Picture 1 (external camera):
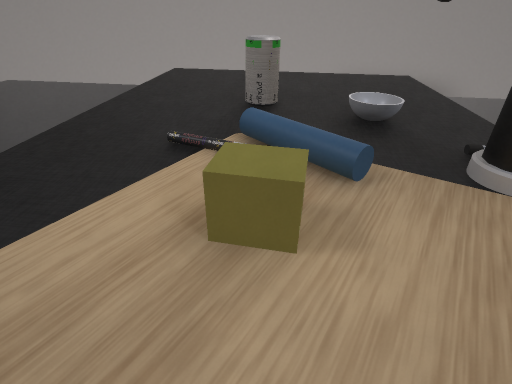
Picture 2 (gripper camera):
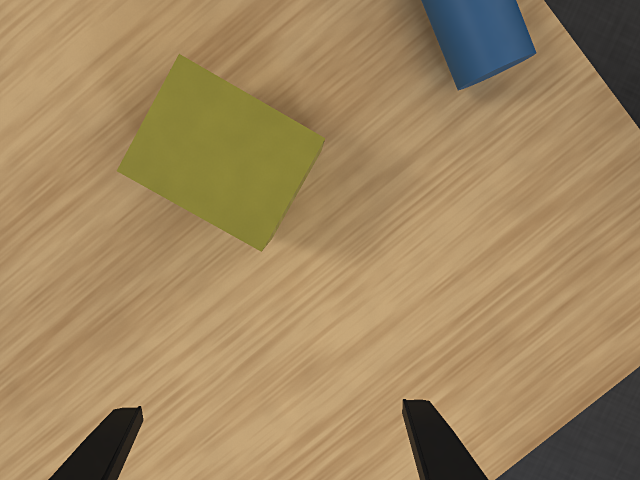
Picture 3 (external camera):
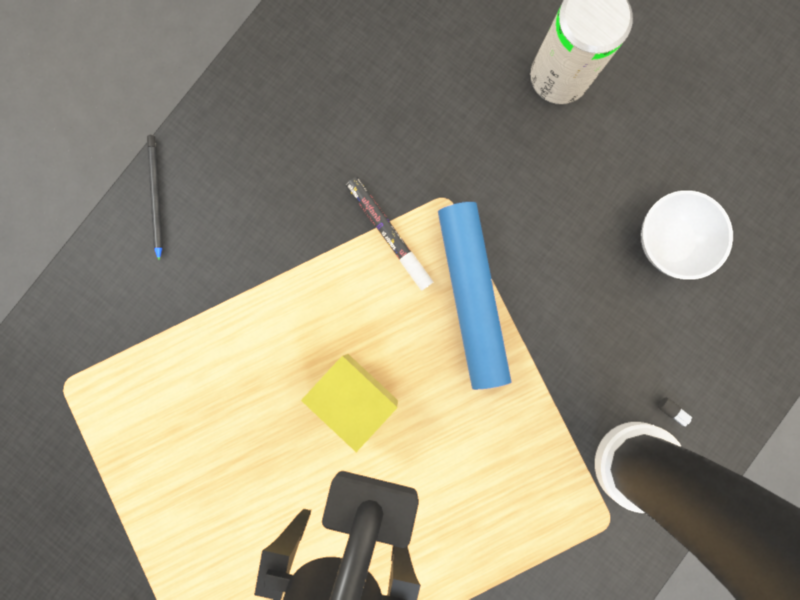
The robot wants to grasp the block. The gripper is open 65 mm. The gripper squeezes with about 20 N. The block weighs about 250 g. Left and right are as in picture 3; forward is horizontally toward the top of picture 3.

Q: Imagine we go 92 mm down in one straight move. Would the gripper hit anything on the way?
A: No.
